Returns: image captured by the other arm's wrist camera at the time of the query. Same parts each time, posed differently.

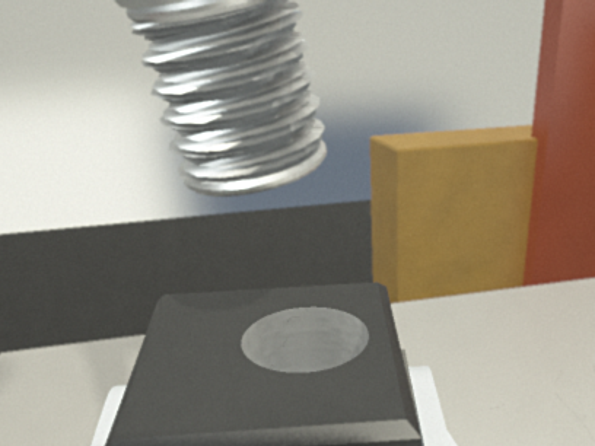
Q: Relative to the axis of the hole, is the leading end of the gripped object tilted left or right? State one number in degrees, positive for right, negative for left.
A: 7

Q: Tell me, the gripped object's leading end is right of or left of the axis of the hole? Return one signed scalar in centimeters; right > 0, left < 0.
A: -0.4

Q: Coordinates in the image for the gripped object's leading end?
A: [255, 168]

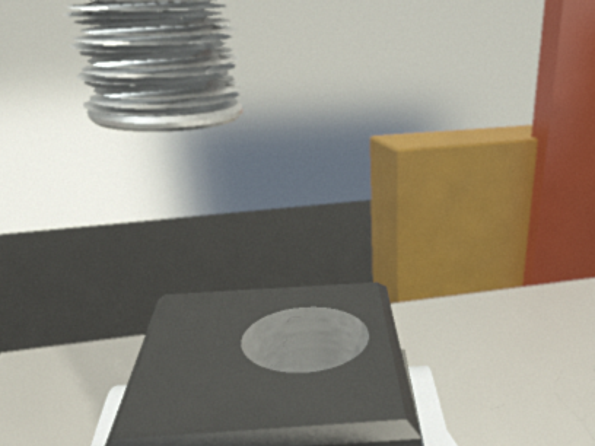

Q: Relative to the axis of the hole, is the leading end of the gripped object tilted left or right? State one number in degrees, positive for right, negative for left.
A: -2

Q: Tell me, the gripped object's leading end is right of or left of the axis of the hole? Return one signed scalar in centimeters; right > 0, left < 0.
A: -1.3

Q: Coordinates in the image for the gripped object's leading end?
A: [167, 117]

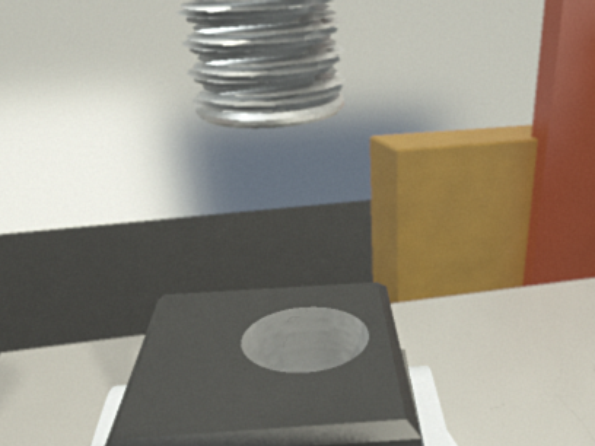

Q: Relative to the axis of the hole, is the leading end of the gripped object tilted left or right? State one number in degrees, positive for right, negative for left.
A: 0

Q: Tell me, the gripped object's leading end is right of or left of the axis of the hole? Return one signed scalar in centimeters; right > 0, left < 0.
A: -0.1

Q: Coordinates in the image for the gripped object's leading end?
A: [271, 110]

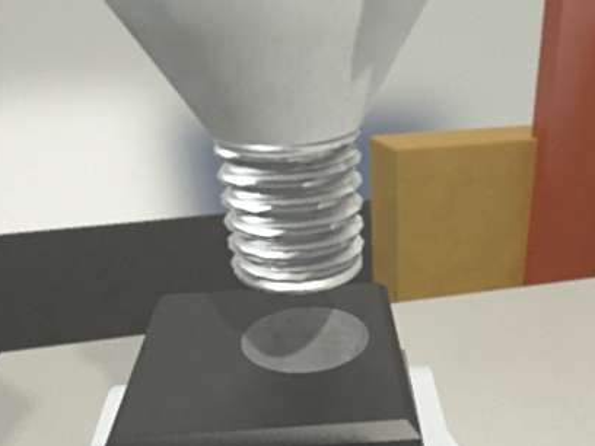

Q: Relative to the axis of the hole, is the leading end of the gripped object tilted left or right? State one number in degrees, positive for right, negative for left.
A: 0

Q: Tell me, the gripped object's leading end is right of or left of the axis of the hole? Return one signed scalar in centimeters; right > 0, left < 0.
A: 0.0

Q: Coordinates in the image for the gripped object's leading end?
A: [299, 267]

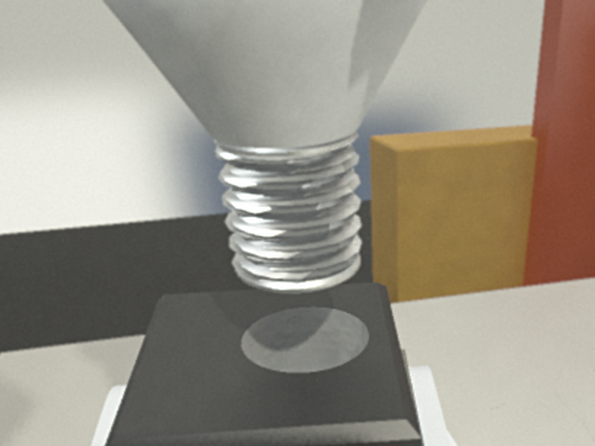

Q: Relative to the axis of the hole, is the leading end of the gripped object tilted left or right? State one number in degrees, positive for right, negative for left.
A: 0

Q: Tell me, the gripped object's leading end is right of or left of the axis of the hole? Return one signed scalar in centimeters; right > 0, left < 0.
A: 0.0

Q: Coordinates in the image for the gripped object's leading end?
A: [298, 266]
